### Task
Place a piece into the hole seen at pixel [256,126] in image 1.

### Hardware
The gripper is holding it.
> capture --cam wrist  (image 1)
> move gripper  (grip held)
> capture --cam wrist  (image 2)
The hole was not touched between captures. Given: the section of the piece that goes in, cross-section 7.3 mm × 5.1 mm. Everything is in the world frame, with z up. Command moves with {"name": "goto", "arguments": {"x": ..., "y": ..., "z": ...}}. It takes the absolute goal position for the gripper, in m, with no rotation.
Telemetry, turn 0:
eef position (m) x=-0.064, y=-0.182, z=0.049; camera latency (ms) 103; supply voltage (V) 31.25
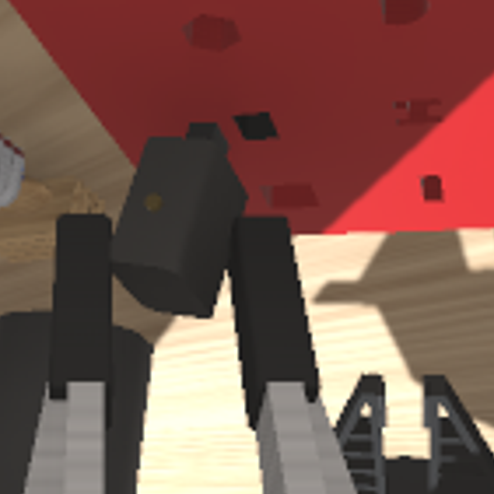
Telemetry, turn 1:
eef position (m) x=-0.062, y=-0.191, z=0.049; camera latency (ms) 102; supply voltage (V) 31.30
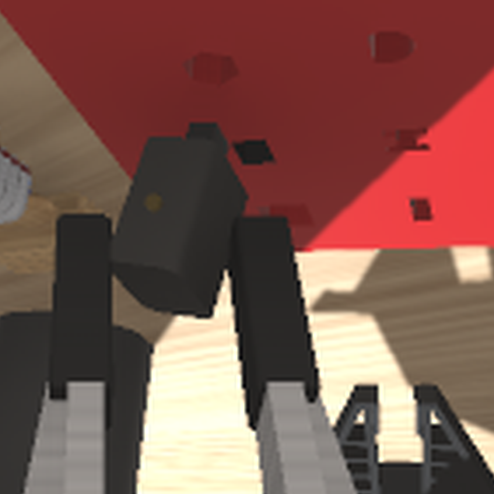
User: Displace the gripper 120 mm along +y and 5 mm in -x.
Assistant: {"name": "goto", "arguments": {"x": -0.067, "y": -0.071, "z": 0.049}}
